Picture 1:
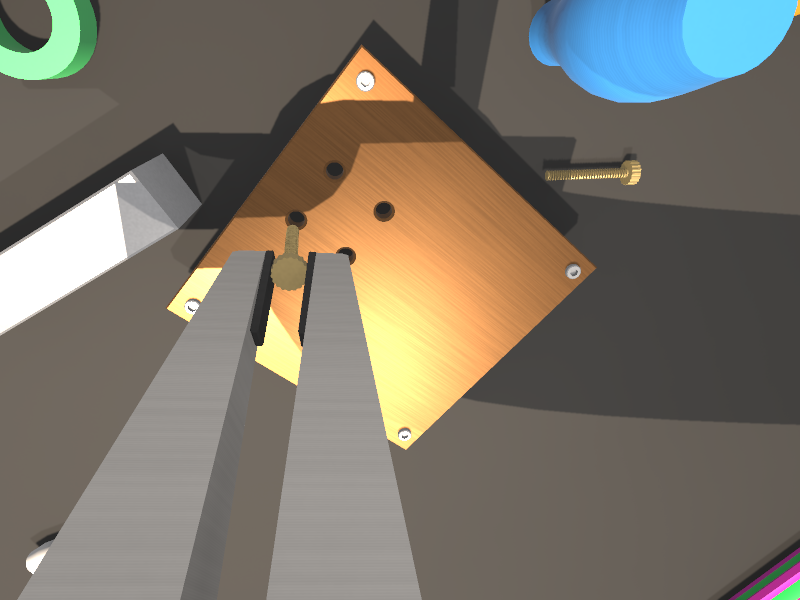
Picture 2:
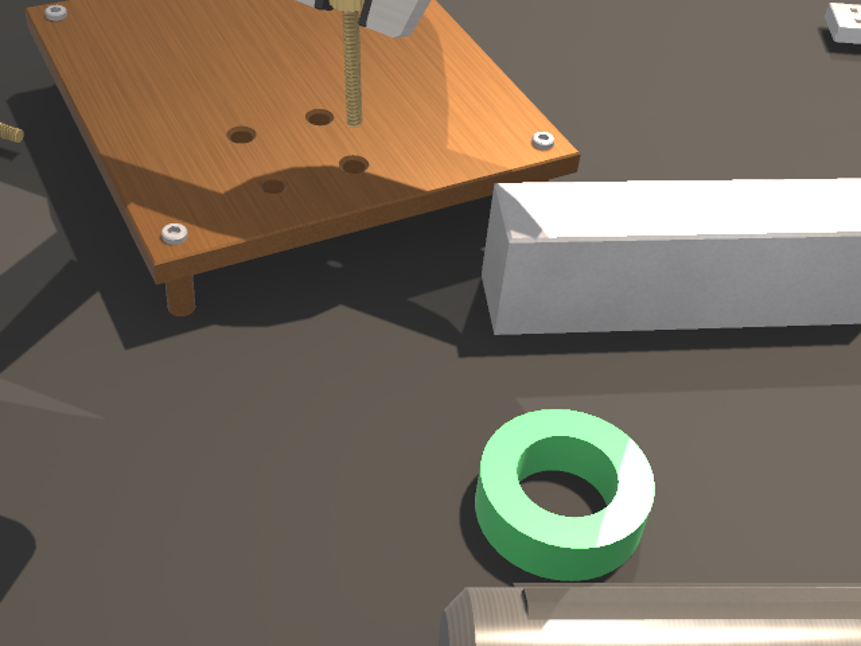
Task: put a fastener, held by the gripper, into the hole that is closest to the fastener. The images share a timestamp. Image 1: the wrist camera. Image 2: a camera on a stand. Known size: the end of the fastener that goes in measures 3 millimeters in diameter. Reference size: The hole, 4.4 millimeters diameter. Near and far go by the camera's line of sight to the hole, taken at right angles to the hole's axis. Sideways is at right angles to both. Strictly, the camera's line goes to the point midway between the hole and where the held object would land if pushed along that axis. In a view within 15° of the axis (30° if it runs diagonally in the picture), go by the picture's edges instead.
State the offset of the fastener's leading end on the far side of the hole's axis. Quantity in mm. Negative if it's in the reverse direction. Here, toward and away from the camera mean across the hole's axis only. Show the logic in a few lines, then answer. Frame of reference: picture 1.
Picture 1: tip at [292, 230], hole at [296, 220]
Picture 2: tip at [354, 123], hole at [354, 164]
Let g be the gap along the axis, d the offset away from picture 1's camera, and s the offset to the right in picture 1
s ≈ -0.1 mm
In picture 1 it looks 2.6 mm out along the axis: 0.31 g + 0.95 d = 2.6
In picture 2 it looks 7.4 mm out along the axis: 0.8 g + 0.44 d + 0.42 s = 7.4
Solving: g = 9.5 mm, d = -0.4 mm
=> -0.4

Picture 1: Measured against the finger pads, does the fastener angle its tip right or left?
left

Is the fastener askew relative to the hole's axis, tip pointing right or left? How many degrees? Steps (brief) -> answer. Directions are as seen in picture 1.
Tip at [292, 230]
20 mm back along its center line: [290, 260]
If it were straight, that would be at [283, 260]
The difference has a component of 6.5 px right
At about 4.97 px/mm, that's 6.5 / 4.97 = 1.3 mm
Its tail end leans asin(1.3 / 20) = 4° that way, so its tip points left
=> left, 4 degrees
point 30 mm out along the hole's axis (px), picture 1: [283, 263]
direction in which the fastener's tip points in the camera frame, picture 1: [-0.17, -0.43, 0.88]
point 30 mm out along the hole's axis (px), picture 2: [359, 23]
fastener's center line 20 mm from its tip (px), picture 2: [351, 25]
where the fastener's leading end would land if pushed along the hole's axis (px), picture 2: [353, 165]
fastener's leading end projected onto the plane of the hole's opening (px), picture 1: [296, 218]
